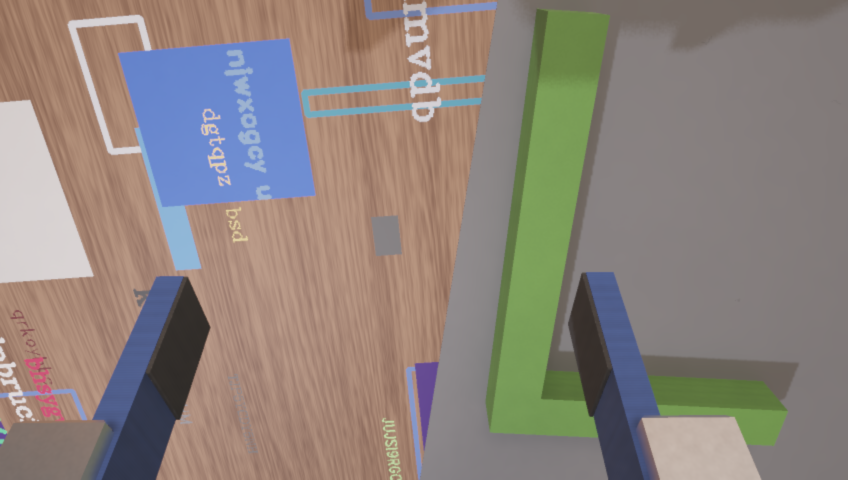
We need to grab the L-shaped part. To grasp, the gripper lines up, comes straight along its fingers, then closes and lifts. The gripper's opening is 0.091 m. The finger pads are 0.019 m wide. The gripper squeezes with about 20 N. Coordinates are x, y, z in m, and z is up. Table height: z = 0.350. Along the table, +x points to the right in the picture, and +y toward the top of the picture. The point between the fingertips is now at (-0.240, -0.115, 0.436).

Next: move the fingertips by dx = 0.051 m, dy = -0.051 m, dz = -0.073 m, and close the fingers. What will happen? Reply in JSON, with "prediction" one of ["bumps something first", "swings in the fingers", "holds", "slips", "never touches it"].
{"prediction": "holds"}

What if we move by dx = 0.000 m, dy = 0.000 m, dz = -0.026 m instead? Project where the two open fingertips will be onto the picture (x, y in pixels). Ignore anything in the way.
(232, 256) and (552, 253)

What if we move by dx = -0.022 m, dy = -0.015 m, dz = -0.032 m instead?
(174, 291) and (472, 288)

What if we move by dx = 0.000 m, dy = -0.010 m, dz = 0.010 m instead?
(191, 361) and (579, 358)

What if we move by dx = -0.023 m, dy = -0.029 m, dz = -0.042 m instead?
(191, 312) and (464, 310)
